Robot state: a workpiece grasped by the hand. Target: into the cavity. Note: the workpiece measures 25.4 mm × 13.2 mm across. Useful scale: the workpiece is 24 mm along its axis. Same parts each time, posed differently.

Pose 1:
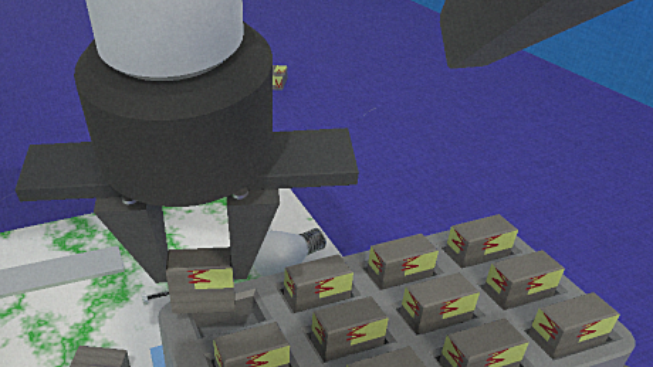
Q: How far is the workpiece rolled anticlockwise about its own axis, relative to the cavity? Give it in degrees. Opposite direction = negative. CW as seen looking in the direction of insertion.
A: -18.2
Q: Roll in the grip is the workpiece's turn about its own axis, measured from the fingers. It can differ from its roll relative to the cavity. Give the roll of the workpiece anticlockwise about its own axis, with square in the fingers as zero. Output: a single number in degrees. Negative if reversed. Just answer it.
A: 0.0
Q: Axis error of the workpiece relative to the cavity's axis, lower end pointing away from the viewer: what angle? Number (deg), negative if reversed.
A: 0.0
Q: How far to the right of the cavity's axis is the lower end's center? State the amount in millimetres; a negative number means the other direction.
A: -9.6
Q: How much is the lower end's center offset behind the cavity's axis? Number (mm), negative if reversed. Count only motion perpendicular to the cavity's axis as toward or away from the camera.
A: 1.4
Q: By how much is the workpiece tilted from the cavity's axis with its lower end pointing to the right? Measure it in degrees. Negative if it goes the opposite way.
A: 1.0
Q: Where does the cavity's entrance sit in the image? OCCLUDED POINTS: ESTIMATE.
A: (228, 312)
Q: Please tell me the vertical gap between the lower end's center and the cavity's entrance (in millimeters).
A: 5.4 mm

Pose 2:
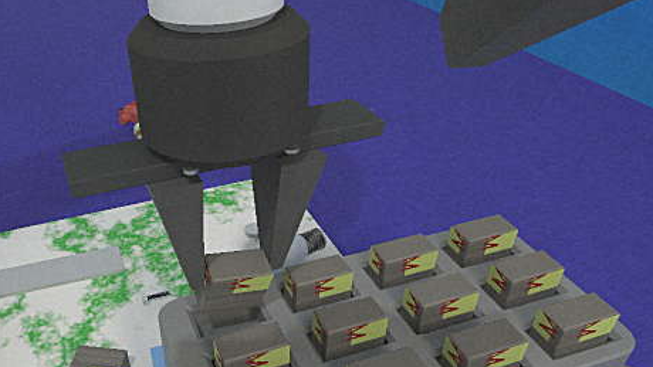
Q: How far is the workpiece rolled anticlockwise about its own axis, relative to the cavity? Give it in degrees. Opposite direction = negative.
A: 0.0
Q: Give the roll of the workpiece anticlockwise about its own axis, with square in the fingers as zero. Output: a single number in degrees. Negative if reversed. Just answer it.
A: -1.5
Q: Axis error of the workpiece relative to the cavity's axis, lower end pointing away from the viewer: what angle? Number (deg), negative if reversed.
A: 13.0
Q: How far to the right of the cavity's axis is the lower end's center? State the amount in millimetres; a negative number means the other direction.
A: -0.8
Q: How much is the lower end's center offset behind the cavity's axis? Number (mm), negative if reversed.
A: 2.7
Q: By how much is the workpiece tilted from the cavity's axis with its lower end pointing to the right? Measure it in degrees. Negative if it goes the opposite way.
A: -14.7
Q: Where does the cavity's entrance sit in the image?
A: (228, 312)
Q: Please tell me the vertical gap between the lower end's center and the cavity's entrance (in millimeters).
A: 5.9 mm

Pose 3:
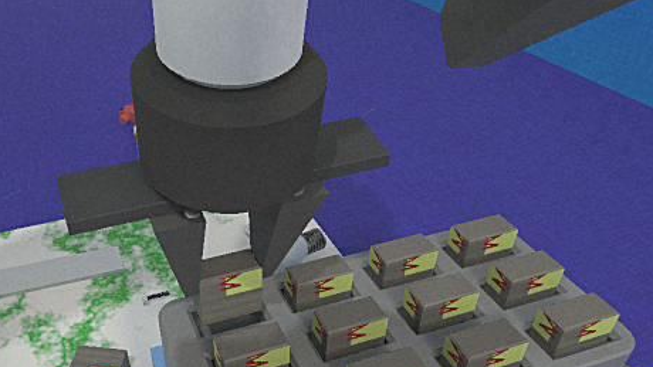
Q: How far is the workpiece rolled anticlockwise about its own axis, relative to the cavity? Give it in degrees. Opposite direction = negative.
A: 0.0
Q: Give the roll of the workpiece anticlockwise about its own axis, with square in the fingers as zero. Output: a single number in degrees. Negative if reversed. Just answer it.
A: 0.0
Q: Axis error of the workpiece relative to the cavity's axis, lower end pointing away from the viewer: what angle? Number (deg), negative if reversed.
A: 0.0
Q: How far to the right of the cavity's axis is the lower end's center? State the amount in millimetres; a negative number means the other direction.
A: 0.0
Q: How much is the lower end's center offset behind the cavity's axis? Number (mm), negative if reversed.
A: 0.0
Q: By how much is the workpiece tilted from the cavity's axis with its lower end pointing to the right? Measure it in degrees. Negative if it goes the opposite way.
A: 0.0
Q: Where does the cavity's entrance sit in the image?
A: (228, 312)
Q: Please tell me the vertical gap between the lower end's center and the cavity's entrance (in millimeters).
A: 2.5 mm

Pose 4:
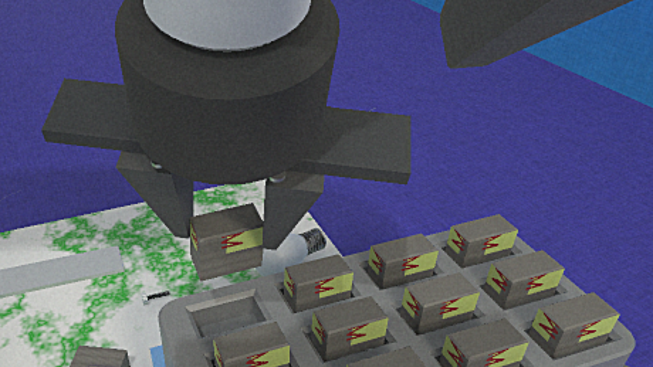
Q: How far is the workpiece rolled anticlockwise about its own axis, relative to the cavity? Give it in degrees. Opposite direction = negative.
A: 0.5
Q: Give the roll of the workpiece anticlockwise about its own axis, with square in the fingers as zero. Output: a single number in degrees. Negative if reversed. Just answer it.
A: 28.0
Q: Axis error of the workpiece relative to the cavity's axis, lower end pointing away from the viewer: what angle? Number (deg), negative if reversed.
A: 10.2
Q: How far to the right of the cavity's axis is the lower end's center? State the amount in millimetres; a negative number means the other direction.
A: 0.2
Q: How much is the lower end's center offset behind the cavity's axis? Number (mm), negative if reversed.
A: 4.8
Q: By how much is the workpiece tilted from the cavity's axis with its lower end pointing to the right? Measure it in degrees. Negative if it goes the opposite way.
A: -2.9
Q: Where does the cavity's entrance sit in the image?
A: (228, 312)
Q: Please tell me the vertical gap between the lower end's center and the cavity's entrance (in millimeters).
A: 23.3 mm
